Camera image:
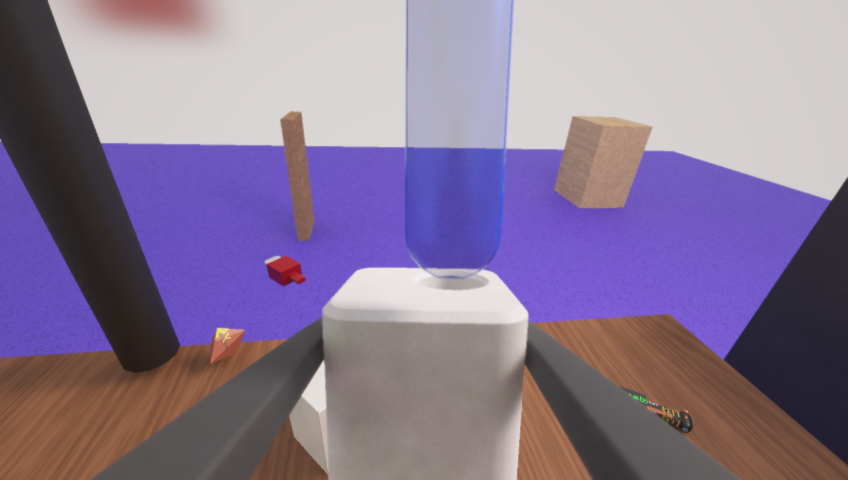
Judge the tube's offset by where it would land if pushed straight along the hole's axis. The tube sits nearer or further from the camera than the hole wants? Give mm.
Nearer, 30.7 mm.
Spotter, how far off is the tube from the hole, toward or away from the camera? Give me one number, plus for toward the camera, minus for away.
+30.7 mm
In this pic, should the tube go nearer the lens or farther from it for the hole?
Farther
